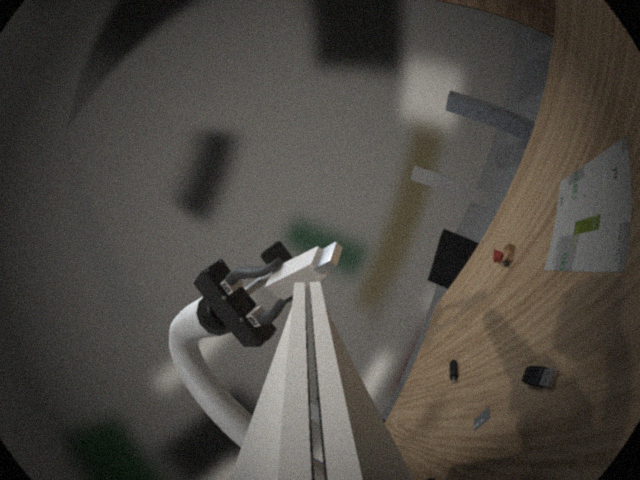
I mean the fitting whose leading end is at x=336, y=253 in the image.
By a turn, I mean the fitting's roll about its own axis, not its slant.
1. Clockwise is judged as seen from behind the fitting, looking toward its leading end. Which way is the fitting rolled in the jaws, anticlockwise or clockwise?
clockwise

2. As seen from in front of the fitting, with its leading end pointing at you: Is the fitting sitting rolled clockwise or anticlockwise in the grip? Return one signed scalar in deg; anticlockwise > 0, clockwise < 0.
19

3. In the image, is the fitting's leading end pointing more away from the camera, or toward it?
toward

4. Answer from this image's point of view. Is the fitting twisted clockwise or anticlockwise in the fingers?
anticlockwise

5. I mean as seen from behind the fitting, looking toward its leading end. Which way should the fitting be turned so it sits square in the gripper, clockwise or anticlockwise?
anticlockwise
